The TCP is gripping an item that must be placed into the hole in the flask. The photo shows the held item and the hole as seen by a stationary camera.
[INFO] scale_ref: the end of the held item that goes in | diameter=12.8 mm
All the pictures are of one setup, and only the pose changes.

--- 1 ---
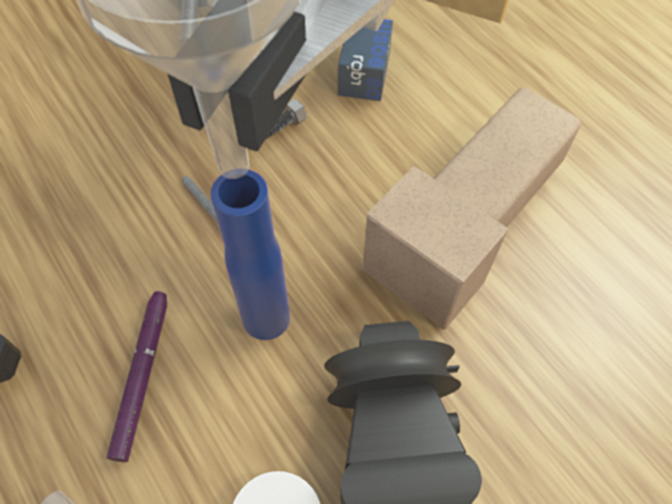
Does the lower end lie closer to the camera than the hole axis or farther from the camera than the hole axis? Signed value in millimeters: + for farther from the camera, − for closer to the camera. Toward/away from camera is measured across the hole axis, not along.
0
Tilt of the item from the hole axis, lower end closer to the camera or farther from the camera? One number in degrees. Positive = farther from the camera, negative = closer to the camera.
0

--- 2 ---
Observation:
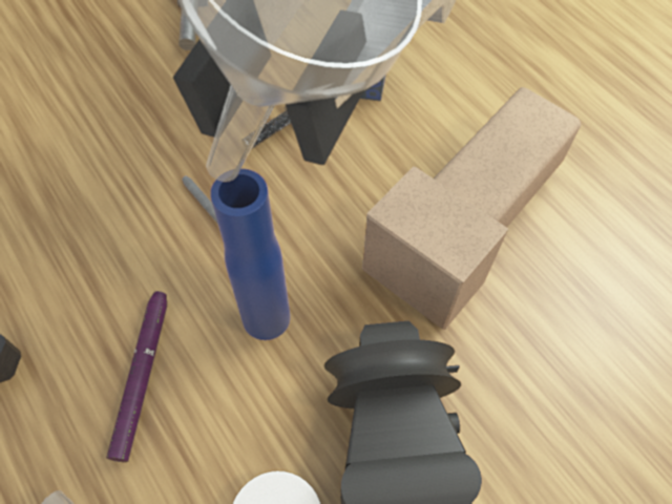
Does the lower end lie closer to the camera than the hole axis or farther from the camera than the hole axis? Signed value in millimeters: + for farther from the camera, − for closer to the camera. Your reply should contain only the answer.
-5
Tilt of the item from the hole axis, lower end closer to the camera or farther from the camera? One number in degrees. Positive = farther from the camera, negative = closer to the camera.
9

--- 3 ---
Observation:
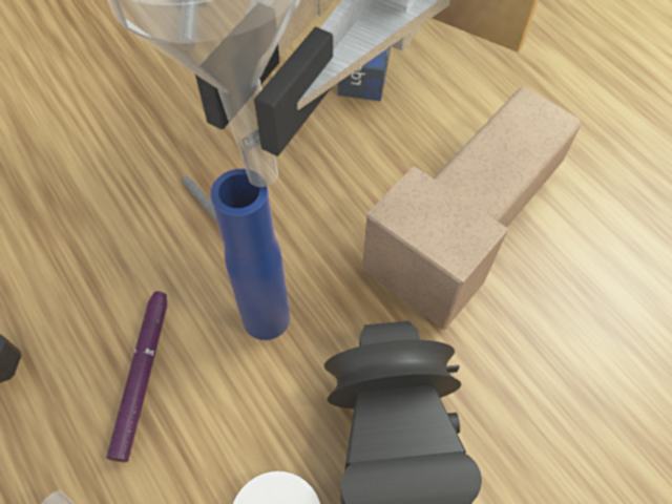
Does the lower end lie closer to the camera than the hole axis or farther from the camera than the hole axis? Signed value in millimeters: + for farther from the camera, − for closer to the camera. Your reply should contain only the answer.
3
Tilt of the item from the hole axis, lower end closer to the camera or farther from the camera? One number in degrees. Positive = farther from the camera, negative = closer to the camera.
-9
